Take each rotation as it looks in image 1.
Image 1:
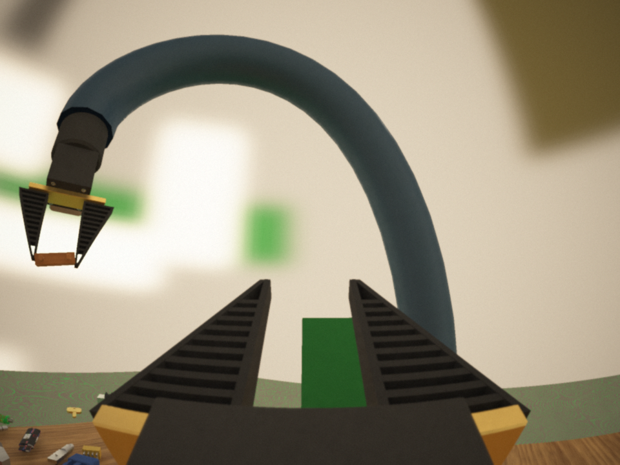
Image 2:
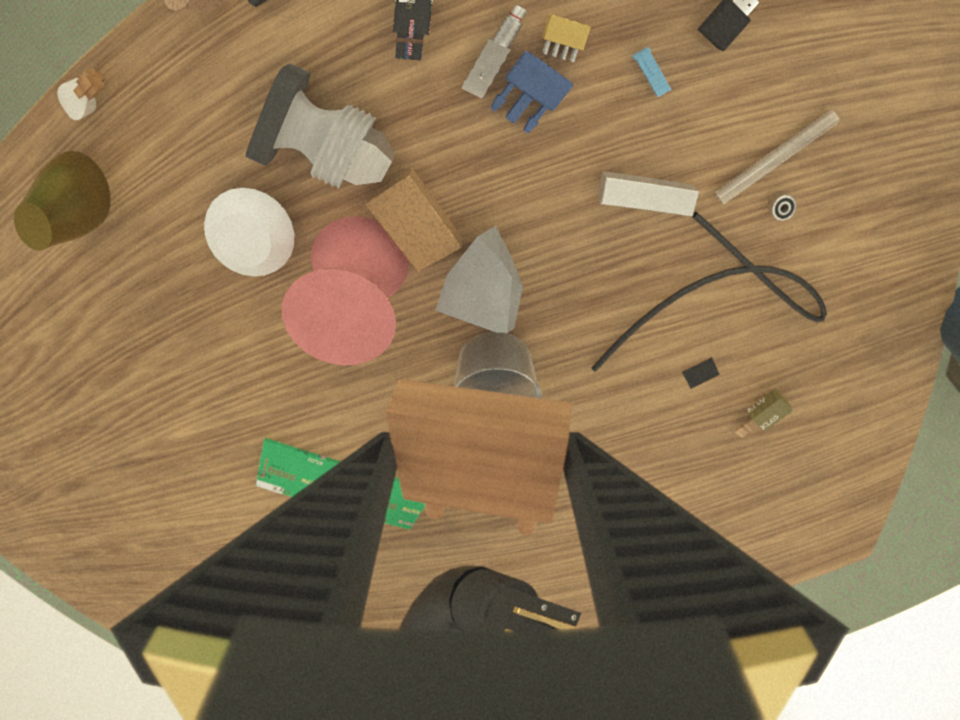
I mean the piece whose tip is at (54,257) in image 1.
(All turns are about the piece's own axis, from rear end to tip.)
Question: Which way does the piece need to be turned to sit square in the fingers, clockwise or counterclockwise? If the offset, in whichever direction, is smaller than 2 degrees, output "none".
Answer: clockwise

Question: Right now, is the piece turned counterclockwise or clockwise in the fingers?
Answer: counterclockwise
